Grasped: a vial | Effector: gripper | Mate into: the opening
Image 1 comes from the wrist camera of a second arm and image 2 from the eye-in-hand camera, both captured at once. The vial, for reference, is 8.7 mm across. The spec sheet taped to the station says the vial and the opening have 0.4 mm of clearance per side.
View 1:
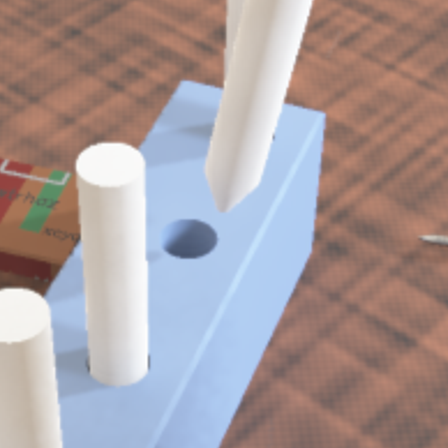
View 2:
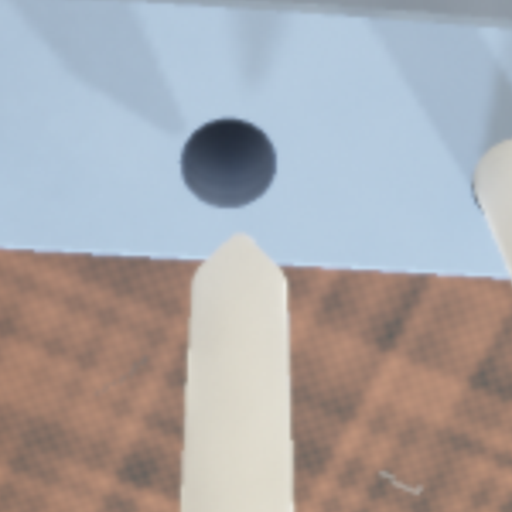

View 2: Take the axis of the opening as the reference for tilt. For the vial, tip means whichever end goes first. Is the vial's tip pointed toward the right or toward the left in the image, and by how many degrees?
Toward the right, 3°

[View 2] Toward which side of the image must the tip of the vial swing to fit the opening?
Left

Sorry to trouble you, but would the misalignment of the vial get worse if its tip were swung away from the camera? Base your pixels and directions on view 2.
No

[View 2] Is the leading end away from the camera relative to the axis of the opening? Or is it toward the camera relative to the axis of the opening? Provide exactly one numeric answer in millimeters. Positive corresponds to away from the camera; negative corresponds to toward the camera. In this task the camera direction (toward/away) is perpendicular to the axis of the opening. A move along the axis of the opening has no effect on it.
5.4

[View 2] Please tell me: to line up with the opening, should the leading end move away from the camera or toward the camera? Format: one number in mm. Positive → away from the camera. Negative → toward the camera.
-5.4
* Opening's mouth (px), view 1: x=188, y=238
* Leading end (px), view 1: x=223, y=207
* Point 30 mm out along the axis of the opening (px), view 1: x=190, y=86
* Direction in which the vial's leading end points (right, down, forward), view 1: [-0.15, 0.59, 0.80]
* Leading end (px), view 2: x=239, y=242
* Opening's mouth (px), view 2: x=228, y=163
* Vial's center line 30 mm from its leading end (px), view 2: x=237, y=444
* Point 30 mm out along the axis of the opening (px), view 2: x=238, y=292
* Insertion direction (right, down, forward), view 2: [-0.05, -0.41, 0.91]
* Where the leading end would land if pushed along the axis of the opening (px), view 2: x=237, y=214
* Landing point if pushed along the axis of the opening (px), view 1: x=221, y=241

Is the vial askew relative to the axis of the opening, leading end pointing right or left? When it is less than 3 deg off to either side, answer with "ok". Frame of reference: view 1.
Left

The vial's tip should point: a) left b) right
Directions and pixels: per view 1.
b

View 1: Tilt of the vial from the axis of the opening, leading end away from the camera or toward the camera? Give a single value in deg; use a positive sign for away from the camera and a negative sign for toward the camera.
5

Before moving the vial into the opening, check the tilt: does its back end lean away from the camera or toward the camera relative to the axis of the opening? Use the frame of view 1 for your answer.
Toward
